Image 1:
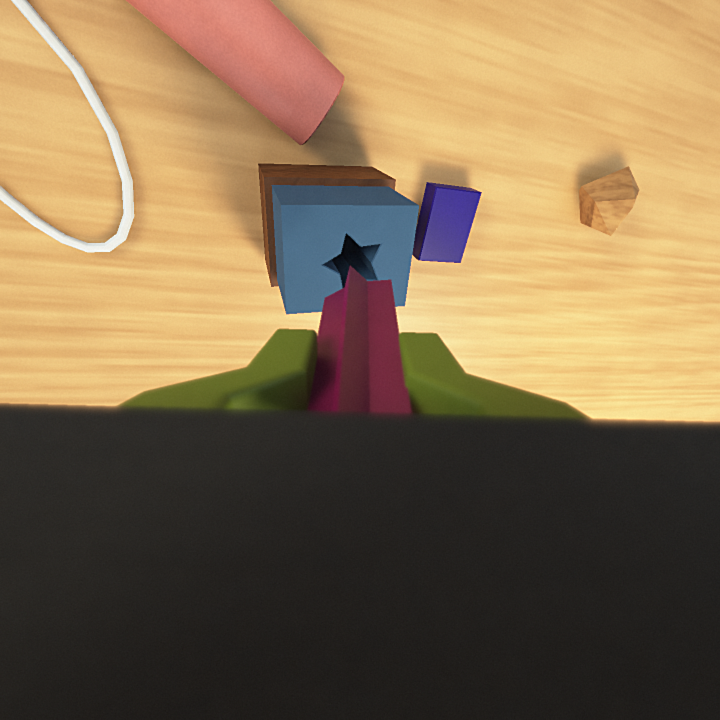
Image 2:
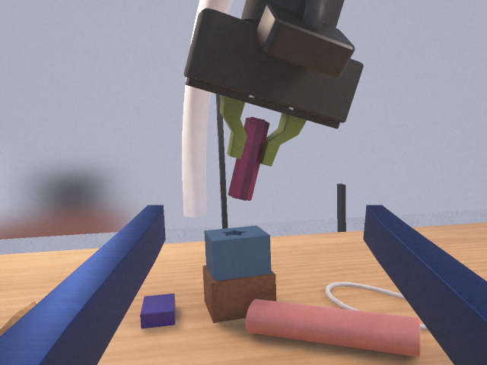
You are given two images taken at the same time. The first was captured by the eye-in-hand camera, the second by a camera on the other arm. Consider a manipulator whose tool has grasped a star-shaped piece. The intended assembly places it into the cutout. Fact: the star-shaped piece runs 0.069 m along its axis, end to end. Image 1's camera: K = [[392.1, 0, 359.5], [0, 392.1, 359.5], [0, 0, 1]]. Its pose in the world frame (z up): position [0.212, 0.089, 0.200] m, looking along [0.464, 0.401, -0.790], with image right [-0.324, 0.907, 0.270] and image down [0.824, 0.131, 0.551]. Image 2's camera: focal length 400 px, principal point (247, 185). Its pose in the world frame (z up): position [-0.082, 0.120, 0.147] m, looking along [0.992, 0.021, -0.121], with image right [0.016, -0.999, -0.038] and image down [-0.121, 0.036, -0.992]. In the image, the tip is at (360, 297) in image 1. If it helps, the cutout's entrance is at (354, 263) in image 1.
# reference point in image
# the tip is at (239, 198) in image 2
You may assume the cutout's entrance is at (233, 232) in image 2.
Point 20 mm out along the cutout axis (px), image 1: (370, 285)
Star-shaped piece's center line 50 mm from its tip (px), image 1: (359, 404)
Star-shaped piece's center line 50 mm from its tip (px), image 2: (253, 140)
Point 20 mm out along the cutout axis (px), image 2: (232, 209)
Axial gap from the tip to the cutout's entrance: 29.0 mm
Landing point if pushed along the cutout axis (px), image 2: (240, 232)
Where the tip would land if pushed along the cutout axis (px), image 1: (339, 263)

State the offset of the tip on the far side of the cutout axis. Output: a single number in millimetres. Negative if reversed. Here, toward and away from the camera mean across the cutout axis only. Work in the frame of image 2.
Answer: 1.0

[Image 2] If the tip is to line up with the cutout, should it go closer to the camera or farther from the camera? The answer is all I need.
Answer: Closer

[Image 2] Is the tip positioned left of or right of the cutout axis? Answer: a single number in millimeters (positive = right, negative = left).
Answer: 5.8

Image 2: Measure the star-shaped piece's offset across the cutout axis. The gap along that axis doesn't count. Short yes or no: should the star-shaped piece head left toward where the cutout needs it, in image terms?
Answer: Yes

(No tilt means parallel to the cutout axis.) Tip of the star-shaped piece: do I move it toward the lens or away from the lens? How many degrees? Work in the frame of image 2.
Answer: Away from the lens, 4°

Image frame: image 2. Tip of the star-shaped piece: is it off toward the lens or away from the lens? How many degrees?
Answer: Toward the lens, 4°

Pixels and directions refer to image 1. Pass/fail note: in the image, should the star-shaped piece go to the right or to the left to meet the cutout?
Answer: To the right

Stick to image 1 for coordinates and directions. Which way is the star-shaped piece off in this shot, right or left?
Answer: It's off to the left.
